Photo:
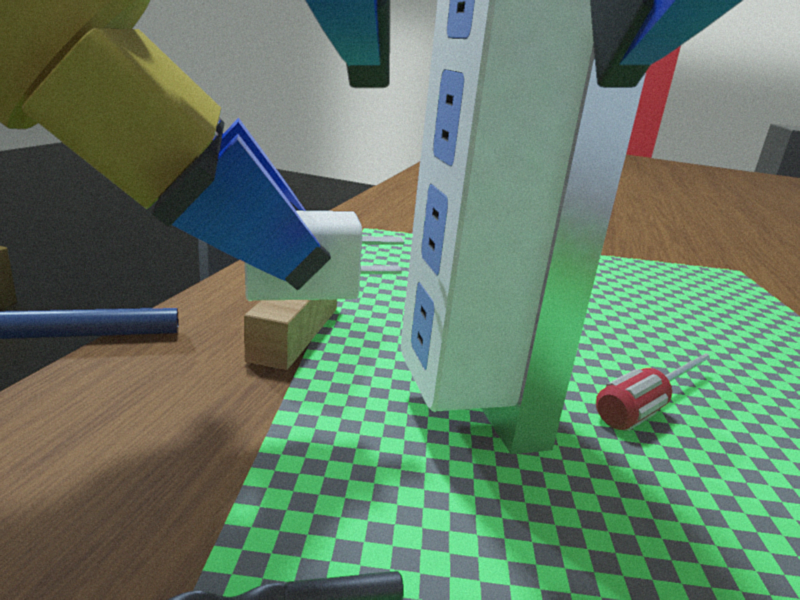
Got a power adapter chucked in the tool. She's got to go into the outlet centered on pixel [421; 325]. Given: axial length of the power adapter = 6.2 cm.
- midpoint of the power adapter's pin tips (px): (402, 255)
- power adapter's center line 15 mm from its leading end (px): (366, 255)
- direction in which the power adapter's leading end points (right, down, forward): [0.98, -0.02, 0.21]
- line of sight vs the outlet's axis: 73 degrees
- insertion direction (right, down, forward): [0.97, -0.01, 0.26]
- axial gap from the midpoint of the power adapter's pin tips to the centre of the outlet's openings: 11 mm
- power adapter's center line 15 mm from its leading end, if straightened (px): (366, 255)
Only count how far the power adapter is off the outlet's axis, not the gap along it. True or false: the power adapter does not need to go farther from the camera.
False
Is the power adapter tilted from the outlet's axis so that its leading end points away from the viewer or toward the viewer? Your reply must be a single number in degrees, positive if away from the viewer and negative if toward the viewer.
-3
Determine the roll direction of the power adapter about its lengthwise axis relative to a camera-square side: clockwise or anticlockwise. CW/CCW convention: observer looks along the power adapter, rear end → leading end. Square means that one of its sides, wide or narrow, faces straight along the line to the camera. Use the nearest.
clockwise
